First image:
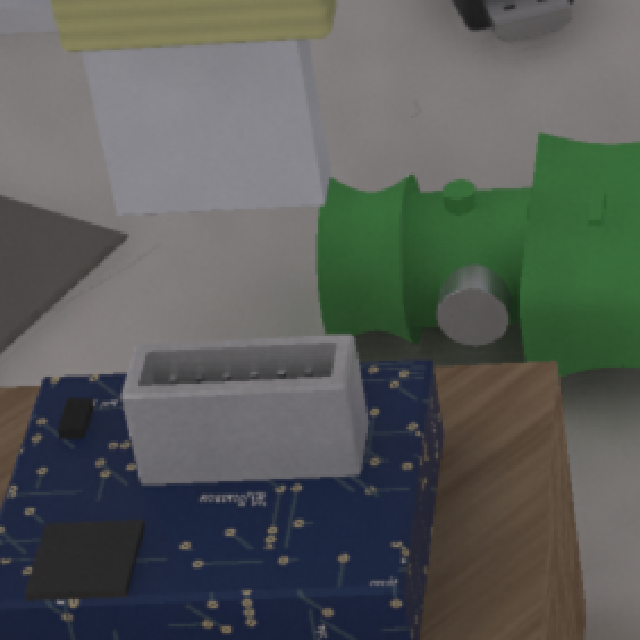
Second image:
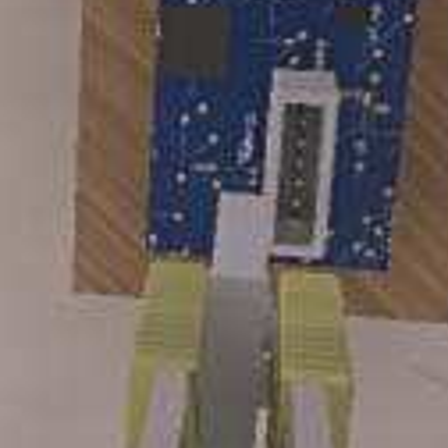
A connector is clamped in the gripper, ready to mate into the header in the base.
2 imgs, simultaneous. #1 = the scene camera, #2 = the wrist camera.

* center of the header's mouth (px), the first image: [238, 364]
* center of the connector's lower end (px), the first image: [225, 196]
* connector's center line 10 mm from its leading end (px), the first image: [209, 114]
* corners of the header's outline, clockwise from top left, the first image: [147, 351], [337, 342], [331, 376], [137, 385]
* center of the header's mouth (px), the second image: [298, 176]
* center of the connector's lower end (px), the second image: [237, 273]
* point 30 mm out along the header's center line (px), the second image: [304, 252]
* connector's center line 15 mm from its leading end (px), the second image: [234, 322]
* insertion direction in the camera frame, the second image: [0.15, -0.31, 0.94]
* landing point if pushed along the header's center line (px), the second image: [241, 200]
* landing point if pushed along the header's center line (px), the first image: [266, 409]
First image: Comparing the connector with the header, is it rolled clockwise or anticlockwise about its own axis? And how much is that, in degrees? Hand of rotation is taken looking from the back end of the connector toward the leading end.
0.0°
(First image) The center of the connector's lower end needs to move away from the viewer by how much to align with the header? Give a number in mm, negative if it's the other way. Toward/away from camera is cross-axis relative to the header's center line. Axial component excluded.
8.6
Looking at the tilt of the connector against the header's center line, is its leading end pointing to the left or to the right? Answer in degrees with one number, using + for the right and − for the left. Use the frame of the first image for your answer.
0.0
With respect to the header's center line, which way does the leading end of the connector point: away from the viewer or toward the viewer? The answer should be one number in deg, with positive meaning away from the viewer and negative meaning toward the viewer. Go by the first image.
0.0
